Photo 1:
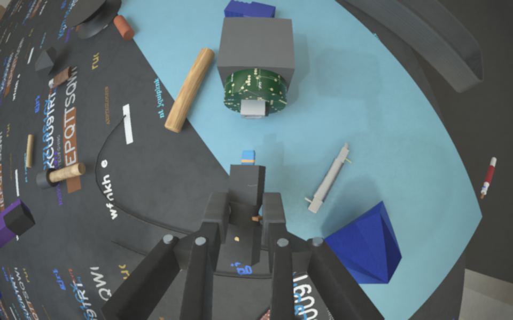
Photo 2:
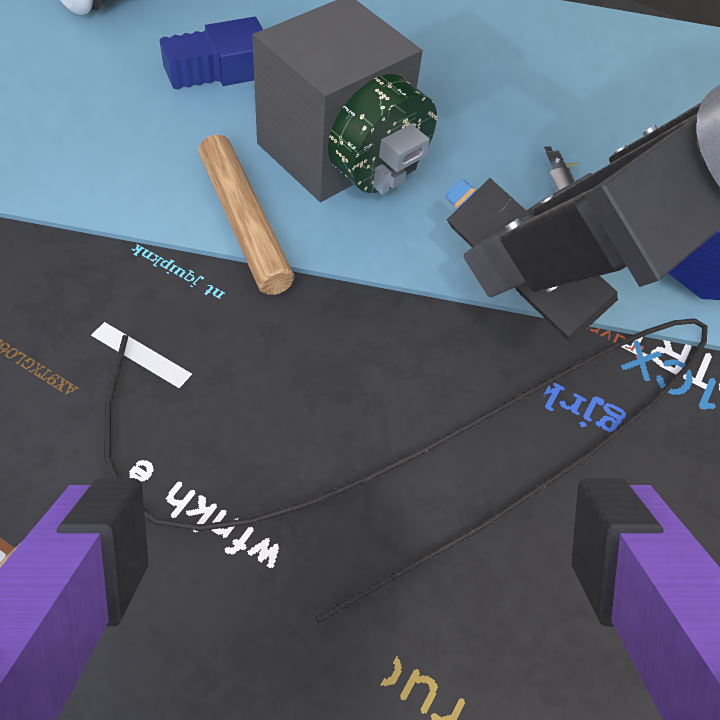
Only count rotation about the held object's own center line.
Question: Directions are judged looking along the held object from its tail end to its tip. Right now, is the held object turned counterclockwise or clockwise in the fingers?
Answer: Counterclockwise

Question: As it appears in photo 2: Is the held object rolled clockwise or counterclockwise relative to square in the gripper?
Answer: Counterclockwise

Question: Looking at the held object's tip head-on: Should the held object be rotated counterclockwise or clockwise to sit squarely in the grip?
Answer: Counterclockwise

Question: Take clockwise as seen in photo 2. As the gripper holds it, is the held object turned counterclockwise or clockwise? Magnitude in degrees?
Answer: Counterclockwise, 32 deg
